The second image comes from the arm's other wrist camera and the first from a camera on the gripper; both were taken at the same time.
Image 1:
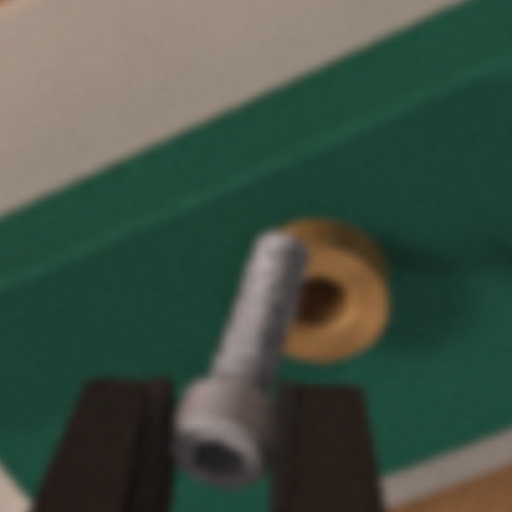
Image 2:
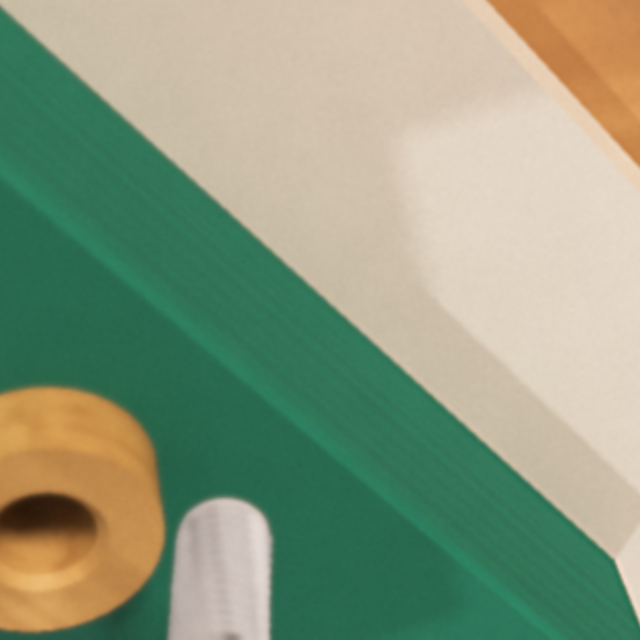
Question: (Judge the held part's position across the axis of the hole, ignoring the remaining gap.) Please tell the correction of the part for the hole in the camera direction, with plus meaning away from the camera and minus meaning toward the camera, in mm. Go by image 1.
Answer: +12.1 mm
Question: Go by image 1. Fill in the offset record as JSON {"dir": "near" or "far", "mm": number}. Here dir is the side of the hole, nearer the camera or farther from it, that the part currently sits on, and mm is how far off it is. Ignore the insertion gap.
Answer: {"dir": "near", "mm": 12.1}
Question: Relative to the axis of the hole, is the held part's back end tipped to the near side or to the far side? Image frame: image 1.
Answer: far side
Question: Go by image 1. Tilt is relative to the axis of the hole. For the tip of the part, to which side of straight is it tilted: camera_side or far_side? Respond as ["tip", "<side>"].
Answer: ["tip", "camera_side"]
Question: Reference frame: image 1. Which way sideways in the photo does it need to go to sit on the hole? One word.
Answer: right
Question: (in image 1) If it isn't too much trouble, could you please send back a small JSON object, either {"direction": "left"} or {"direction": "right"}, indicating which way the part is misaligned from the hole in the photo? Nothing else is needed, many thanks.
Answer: {"direction": "left"}
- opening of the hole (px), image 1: x=318, y=306
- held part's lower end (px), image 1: x=283, y=252
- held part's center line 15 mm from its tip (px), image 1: x=252, y=347
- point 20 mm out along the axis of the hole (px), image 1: x=313, y=415
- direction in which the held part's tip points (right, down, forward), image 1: [0.15, -0.45, 0.88]
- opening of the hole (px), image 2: x=43, y=541
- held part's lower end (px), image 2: x=224, y=535
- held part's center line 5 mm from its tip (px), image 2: x=221, y=584
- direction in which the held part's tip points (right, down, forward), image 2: [-0.06, -0.39, 0.92]
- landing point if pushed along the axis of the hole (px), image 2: x=210, y=455
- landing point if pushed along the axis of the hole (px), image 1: x=287, y=214
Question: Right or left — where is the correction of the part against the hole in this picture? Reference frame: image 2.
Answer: Left
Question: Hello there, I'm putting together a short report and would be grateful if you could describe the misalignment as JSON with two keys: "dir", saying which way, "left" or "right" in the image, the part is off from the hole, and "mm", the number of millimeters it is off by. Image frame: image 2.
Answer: {"dir": "right", "mm": 11.6}
